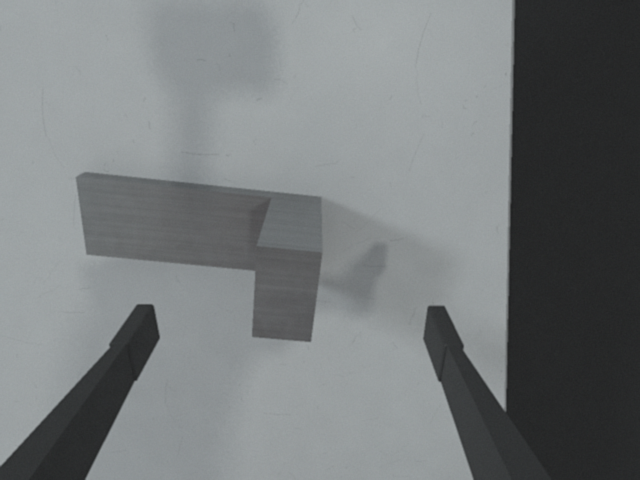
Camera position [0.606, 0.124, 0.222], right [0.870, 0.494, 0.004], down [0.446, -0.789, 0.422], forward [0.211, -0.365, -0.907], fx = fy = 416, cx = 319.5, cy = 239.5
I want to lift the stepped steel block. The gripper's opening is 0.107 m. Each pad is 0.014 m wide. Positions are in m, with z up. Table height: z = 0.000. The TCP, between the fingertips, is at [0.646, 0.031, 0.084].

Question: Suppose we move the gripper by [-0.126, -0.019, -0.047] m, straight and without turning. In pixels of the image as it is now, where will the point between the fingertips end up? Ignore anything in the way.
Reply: [34, 178]

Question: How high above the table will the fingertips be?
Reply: 0.037 m

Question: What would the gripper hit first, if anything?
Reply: The stepped steel block

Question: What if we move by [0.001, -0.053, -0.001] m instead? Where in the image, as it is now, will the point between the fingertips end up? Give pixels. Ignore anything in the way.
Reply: [238, 405]

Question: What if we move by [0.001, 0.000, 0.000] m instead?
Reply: [293, 322]

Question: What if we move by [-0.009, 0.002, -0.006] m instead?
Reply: [274, 300]

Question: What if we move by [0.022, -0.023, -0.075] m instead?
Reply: [312, 287]
